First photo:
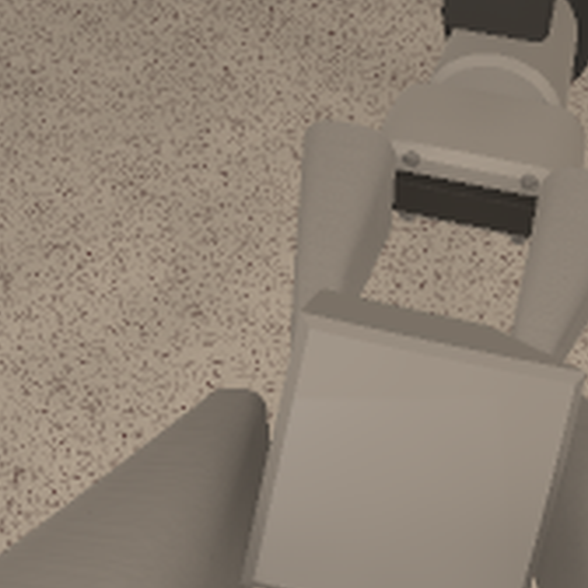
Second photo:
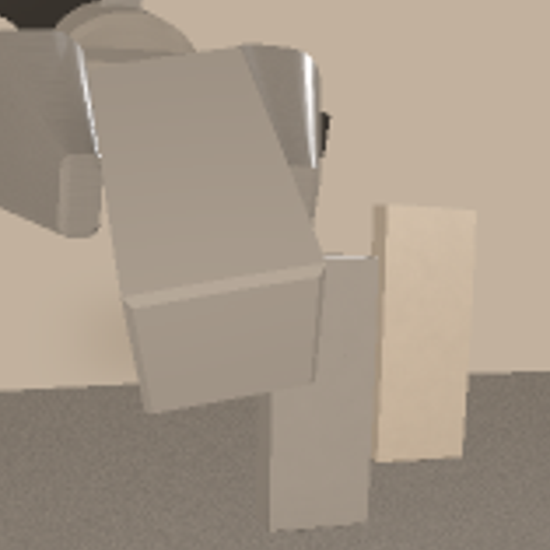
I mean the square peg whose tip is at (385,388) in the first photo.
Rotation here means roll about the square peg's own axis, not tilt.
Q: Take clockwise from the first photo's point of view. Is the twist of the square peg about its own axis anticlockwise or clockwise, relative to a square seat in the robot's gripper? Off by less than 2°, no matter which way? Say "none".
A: Clockwise
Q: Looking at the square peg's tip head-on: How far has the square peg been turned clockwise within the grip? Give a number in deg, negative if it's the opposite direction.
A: -13
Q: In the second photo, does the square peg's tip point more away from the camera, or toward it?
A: Toward
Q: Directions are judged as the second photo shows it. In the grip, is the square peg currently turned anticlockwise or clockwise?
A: Anticlockwise
